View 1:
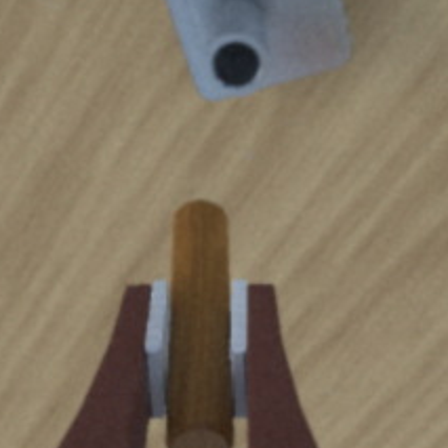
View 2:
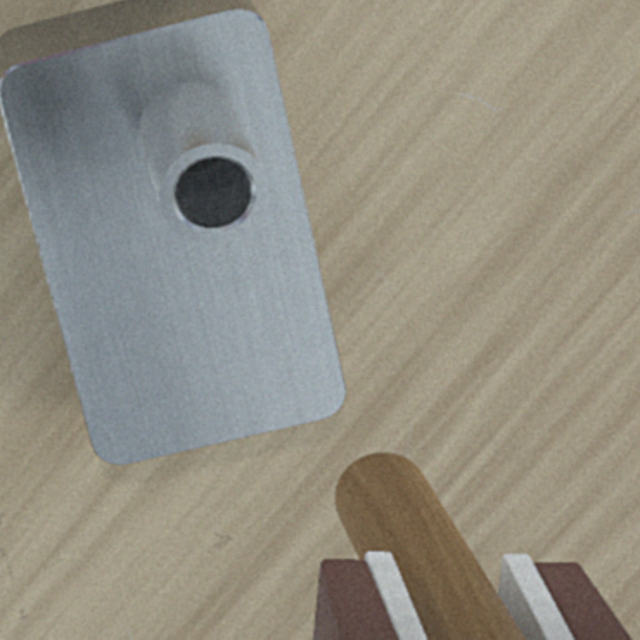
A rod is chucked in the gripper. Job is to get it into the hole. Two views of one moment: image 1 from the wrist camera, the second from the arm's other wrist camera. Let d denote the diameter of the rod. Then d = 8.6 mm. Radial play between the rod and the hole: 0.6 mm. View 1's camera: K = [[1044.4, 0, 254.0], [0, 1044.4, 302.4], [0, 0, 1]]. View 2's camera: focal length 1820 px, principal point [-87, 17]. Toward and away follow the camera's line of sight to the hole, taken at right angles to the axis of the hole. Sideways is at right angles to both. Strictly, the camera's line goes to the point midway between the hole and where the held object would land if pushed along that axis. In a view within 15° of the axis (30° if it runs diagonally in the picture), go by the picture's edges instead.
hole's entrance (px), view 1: [236, 65]
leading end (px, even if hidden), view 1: [200, 218]
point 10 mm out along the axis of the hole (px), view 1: [235, 83]
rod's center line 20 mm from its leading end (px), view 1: [200, 306]
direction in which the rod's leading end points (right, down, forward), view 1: [-0.04, -0.68, 0.73]
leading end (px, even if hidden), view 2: [379, 493]
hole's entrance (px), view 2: [214, 194]
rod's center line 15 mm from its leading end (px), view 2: [420, 566]
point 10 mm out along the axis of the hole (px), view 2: [226, 228]
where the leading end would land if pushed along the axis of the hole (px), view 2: [252, 198]
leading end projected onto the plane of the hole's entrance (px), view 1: [212, 64]
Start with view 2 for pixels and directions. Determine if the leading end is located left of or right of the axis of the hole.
right
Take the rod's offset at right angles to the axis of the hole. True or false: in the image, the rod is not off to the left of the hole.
True
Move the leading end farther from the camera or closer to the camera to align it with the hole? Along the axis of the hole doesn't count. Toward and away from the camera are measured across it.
closer
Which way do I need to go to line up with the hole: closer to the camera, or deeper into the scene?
Closer to the camera.
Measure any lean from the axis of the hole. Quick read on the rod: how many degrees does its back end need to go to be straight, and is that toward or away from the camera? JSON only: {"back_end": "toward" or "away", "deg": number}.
{"back_end": "away", "deg": 9}
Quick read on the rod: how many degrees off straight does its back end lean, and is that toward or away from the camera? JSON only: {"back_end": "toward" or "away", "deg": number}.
{"back_end": "toward", "deg": 9}
